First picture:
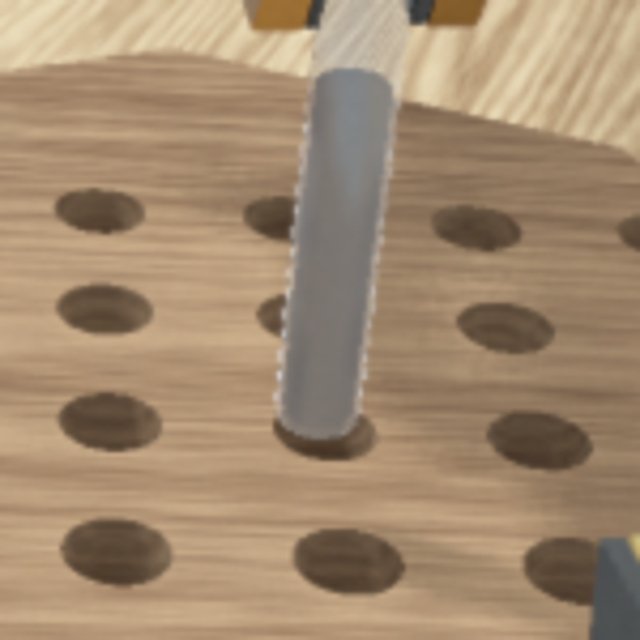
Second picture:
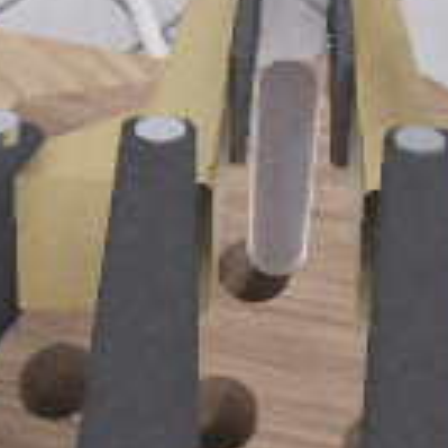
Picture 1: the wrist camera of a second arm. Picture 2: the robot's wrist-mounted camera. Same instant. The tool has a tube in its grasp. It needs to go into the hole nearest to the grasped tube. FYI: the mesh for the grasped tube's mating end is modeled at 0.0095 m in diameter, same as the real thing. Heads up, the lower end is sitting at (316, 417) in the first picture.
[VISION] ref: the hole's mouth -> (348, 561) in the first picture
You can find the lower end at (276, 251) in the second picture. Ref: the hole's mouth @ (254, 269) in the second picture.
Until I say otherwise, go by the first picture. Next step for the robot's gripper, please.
Move the tube 5.8 mm to the right and 4.8 mm toward the viewer. Then guide it straight in.
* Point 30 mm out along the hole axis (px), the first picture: (381, 339)
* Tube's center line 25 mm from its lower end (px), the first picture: (338, 224)
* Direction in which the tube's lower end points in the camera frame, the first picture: [-0.03, 0.84, 0.55]
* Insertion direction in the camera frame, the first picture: [-0.05, 0.84, 0.54]
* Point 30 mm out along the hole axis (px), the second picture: (255, 163)
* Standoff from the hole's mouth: 15.7 mm
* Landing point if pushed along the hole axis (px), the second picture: (275, 304)
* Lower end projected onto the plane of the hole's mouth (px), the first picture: (300, 529)
